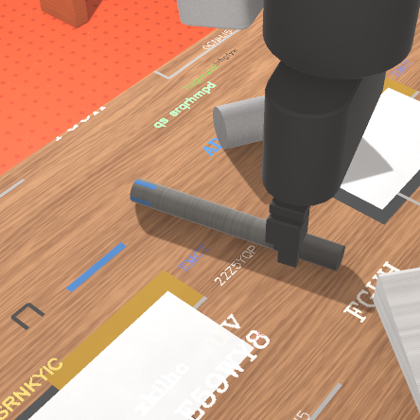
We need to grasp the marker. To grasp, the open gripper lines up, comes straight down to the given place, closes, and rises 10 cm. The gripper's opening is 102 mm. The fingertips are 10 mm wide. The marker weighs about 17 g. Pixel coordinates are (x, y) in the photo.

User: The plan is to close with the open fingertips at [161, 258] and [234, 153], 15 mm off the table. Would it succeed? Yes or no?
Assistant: No
